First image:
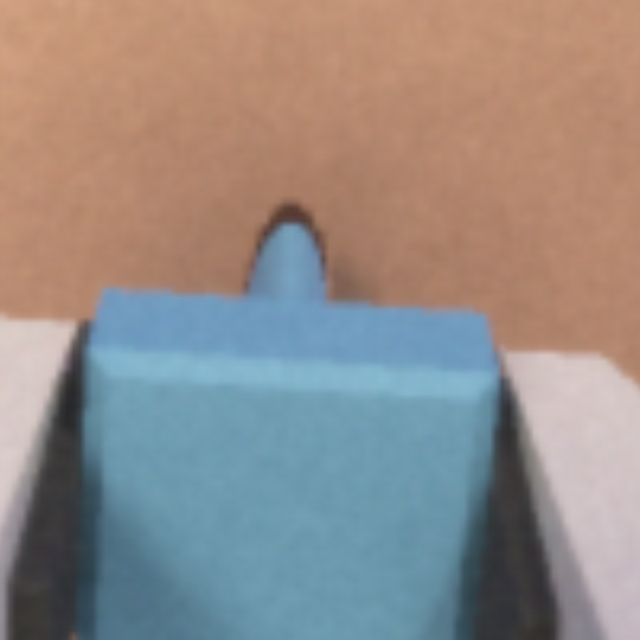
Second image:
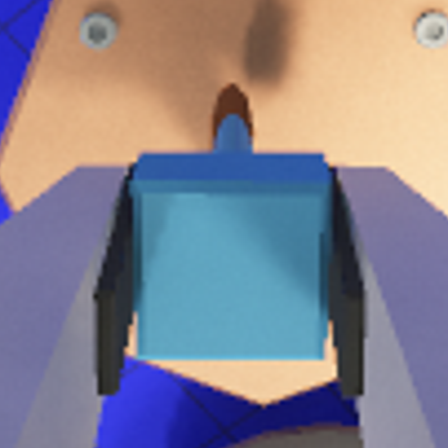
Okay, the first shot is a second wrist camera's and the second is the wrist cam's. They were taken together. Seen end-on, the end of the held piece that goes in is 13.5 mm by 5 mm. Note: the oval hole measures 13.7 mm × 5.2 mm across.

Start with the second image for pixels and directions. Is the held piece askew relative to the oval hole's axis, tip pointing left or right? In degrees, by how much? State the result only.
0.2 degrees left

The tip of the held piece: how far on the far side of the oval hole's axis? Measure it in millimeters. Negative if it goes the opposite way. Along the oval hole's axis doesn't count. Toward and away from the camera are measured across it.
1.1

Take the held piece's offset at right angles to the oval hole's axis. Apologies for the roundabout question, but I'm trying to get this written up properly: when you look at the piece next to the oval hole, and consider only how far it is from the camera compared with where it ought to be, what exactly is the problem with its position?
It's too far from the camera

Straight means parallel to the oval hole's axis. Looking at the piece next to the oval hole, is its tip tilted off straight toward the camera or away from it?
Its tip is tilted off away from the camera.

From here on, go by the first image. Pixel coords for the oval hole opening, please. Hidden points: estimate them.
[286, 310]

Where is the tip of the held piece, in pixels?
[284, 326]

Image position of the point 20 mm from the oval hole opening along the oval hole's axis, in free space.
[288, 402]

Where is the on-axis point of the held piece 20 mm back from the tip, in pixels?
[282, 447]

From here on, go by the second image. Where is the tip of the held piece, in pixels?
[233, 163]

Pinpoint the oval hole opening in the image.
[232, 134]

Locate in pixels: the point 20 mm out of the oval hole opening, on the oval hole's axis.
[229, 194]

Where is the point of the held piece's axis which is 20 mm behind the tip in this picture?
[232, 222]

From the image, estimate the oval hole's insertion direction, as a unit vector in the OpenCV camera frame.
[0.02, -0.31, 0.95]

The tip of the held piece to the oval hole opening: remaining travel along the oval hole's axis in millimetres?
7.9 mm

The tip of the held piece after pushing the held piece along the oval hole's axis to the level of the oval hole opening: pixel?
[233, 141]

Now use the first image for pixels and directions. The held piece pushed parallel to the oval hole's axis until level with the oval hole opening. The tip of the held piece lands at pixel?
[284, 294]

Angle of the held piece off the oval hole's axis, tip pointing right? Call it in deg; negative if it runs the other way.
0.5
